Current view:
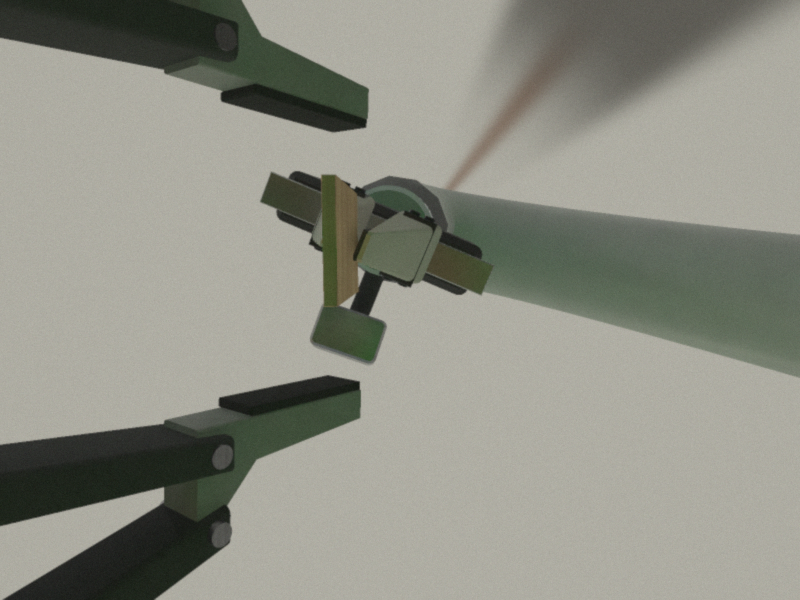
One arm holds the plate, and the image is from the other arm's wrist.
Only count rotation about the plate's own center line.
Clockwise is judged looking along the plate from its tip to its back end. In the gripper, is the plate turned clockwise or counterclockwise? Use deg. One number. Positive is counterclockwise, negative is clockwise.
23.2
